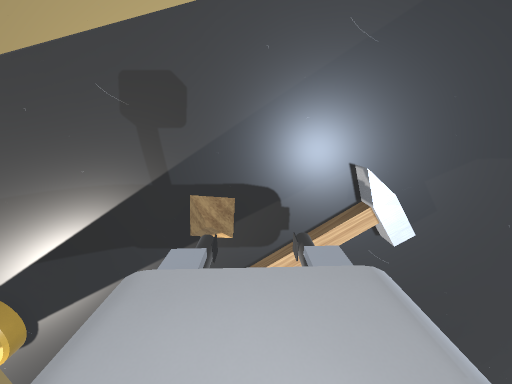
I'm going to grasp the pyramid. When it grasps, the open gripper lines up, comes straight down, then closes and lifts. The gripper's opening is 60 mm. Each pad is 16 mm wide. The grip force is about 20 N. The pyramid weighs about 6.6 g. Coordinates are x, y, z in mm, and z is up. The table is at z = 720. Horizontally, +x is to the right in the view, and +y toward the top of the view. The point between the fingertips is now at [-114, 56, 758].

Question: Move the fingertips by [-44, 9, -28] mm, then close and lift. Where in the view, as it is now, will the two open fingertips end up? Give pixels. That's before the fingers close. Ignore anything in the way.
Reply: [173, 218] and [239, 217]

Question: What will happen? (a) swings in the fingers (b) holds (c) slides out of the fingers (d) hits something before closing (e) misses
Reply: c

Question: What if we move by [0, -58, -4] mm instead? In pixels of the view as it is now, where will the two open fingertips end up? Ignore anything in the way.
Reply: [221, 298] and [288, 296]

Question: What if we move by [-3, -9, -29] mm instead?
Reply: [219, 235] and [283, 234]

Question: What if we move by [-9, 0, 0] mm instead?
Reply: [206, 242] and [281, 241]

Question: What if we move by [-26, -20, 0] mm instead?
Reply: [187, 264] and [260, 262]

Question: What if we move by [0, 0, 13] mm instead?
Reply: [214, 252] and [296, 250]

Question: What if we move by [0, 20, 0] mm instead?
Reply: [215, 219] and [294, 217]
